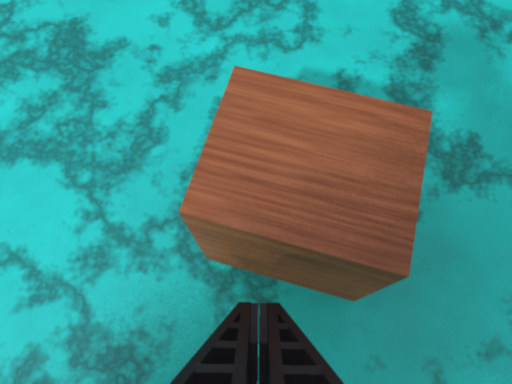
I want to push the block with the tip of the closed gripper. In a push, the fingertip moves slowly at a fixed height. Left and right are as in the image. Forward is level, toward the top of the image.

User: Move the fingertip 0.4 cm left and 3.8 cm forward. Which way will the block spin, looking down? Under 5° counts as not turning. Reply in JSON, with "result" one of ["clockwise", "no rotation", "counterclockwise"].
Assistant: {"result": "clockwise"}
